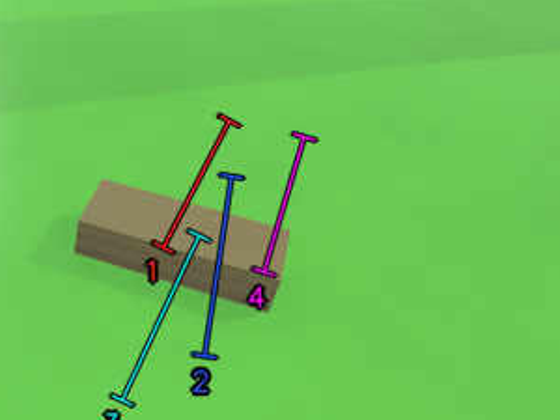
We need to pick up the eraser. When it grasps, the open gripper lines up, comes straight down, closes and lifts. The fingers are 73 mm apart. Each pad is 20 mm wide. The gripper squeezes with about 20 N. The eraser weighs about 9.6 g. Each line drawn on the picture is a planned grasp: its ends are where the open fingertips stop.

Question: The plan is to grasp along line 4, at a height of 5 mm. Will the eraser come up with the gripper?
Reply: No
